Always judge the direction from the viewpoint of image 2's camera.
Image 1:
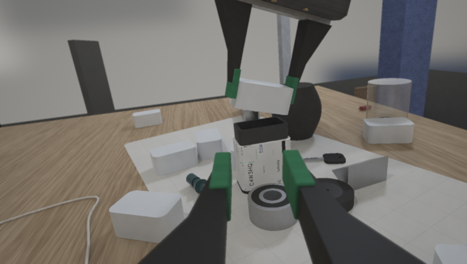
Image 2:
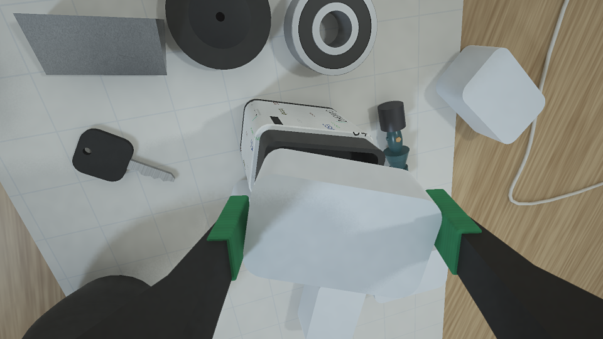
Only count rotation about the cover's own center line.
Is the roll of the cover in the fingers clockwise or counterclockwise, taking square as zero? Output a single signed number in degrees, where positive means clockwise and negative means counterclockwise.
12
